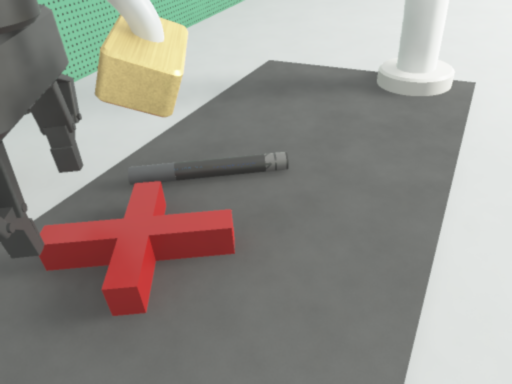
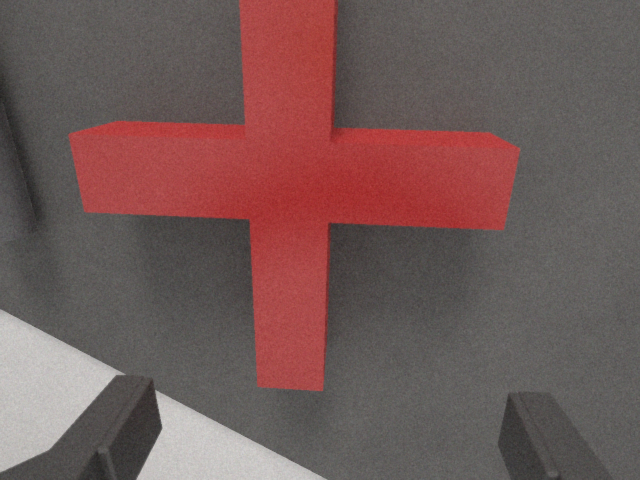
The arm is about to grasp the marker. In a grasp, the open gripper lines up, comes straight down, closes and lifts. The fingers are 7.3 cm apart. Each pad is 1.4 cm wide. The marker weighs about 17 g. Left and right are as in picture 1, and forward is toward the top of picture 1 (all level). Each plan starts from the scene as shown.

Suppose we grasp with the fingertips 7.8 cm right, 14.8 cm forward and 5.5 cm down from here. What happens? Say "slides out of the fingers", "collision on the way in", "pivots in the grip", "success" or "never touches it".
collision on the way in

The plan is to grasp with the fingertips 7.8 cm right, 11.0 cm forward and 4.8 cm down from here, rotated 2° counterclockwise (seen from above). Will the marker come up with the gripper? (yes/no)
yes

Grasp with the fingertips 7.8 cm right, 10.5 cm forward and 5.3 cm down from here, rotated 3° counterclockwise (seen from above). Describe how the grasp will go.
It's held firmly, and lifts cleanly.

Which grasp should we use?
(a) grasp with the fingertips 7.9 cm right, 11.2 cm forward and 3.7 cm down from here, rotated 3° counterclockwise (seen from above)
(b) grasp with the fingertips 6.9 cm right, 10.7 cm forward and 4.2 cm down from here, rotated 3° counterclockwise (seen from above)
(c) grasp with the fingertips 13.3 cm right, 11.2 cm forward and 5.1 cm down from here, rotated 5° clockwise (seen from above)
(c)

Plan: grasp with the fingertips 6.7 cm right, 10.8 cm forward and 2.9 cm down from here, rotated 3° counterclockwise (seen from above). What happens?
The fingers miss it, and close on air.

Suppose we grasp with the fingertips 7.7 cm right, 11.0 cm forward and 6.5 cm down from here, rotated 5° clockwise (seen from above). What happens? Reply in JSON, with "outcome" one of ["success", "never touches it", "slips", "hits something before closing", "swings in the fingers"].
{"outcome": "hits something before closing"}
